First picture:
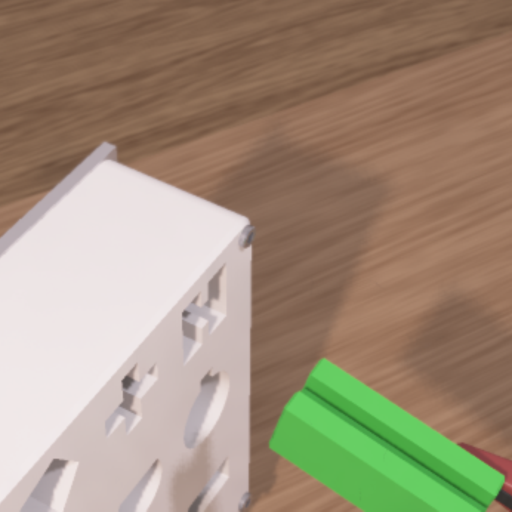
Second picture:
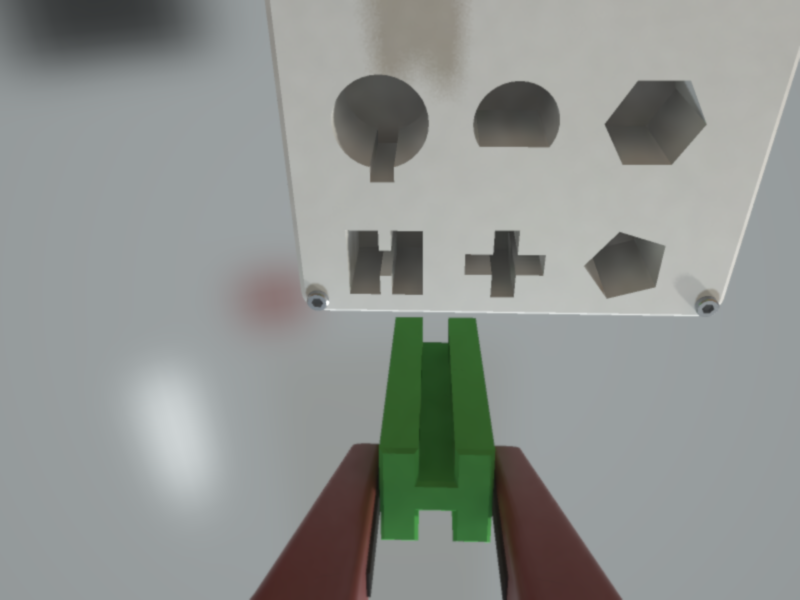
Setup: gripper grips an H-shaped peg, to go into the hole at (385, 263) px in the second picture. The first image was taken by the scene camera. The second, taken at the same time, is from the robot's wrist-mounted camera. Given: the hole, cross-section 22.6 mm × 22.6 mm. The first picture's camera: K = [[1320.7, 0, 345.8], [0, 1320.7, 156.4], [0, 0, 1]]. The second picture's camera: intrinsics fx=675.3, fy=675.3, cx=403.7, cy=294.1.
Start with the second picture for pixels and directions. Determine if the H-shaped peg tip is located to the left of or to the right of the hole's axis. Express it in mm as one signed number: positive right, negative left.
15
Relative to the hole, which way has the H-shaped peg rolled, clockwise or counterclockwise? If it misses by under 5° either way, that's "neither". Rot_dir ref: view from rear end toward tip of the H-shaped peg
neither
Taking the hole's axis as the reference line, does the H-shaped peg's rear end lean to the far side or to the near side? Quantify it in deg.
Near side, 14°
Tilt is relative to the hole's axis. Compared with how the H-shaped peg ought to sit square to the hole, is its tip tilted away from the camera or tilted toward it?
Away from the camera
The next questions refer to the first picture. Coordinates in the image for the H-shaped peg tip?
(294, 401)
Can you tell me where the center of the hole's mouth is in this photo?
(204, 314)
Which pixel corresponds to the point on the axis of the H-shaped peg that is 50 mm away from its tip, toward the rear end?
(454, 507)
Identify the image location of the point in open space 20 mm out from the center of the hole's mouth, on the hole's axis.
(265, 341)
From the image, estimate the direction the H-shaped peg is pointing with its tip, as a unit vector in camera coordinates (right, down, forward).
[-0.84, -0.52, 0.17]
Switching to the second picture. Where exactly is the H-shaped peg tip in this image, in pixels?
(435, 352)
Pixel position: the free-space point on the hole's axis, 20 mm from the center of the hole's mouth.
(380, 302)
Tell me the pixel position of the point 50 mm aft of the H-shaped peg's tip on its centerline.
(435, 473)
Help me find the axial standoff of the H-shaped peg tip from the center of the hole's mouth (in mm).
38 mm
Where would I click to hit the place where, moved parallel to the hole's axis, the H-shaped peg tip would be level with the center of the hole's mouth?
(436, 269)
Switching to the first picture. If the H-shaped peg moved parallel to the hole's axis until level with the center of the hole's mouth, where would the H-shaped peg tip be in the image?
(174, 344)
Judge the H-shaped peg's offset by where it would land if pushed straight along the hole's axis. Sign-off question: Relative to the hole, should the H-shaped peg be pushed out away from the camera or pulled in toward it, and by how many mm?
Out away from the camera, 11 mm
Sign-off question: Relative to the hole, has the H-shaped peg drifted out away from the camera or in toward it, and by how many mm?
In toward the camera, 11 mm
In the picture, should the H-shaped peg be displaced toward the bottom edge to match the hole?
No
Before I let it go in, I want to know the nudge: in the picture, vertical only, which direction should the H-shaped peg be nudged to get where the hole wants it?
Up
